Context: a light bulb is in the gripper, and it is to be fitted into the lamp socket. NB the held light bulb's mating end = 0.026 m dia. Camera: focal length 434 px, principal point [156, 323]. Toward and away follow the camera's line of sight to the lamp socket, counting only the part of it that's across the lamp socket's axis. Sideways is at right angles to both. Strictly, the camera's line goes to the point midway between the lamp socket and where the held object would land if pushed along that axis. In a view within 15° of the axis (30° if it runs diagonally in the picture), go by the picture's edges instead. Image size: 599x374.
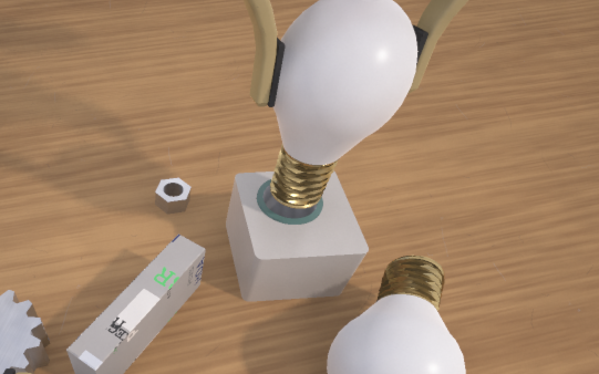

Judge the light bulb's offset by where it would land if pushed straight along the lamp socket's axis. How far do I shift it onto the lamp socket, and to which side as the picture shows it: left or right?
1 mm to the left

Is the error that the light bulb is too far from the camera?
No
